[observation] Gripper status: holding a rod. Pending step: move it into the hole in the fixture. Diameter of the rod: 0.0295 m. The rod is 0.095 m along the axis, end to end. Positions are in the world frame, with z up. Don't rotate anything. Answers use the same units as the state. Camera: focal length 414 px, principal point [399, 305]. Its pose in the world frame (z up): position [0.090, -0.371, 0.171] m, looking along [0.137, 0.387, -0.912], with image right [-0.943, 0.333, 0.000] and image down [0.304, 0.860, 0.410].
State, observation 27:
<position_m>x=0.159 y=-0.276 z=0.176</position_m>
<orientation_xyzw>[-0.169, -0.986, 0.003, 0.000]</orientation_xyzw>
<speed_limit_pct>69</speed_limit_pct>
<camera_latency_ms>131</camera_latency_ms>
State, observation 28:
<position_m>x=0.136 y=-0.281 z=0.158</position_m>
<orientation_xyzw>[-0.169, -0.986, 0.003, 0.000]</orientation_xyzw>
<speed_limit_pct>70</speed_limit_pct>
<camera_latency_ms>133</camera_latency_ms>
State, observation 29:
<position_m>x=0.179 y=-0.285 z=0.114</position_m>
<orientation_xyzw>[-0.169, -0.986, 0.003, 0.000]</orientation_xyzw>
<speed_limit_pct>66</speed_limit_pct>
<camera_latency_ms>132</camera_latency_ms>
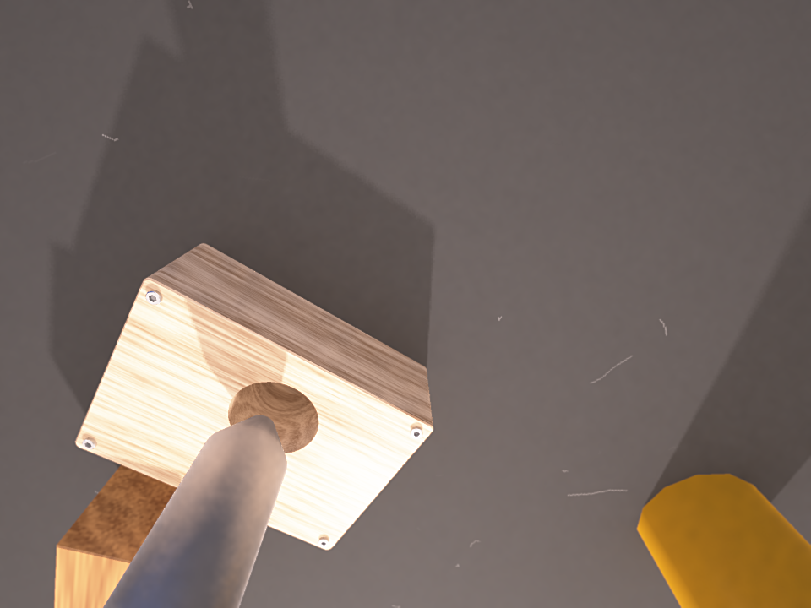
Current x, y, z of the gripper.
x=0.179 y=-0.285 z=0.114
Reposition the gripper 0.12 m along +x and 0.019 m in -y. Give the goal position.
x=0.299 y=-0.304 z=0.114
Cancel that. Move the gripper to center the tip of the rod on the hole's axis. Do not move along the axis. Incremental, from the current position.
x=-0.005 y=0.000 z=0.000
